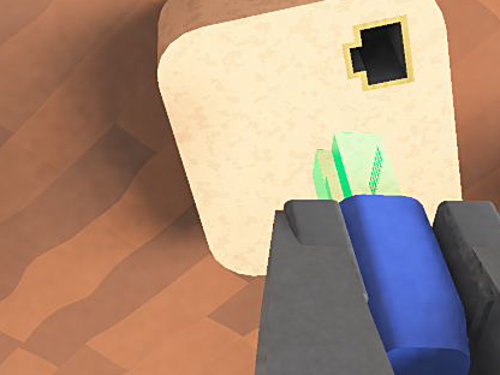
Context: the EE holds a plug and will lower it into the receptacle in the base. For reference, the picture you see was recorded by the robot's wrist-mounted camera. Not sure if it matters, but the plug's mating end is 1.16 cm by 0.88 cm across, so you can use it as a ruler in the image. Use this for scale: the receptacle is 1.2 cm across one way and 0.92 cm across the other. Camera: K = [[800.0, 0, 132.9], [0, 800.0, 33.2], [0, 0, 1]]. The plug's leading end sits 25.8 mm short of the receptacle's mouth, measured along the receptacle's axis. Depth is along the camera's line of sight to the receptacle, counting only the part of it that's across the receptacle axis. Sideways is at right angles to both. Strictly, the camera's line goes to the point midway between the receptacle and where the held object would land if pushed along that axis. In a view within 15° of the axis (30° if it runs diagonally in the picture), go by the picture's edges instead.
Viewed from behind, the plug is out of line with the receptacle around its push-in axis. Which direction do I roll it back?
Counterclockwise
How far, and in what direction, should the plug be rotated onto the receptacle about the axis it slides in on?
16 degrees counterclockwise
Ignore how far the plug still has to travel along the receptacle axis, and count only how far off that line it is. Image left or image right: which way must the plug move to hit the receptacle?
Image right
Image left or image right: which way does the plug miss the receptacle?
Image left
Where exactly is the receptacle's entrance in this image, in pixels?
(383,54)
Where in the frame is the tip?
(350,162)
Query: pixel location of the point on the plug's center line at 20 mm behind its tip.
(380,263)
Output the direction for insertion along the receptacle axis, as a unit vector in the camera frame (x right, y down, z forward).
[0.04, -0.51, 0.86]
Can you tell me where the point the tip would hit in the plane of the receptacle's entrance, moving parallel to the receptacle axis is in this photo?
(321,67)
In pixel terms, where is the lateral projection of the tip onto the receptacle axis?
(424,147)
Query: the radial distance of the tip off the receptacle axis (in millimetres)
10.9
